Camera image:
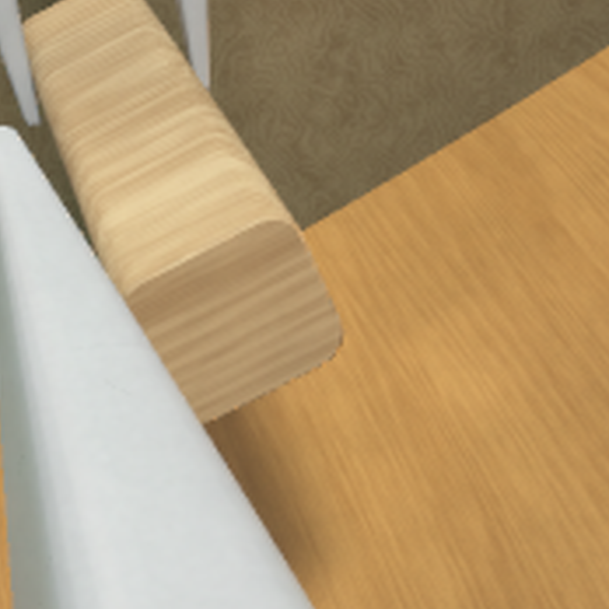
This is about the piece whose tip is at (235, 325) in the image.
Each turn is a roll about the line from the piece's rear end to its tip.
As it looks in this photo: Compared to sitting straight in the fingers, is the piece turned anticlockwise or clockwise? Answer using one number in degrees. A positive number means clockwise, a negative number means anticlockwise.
-17.1
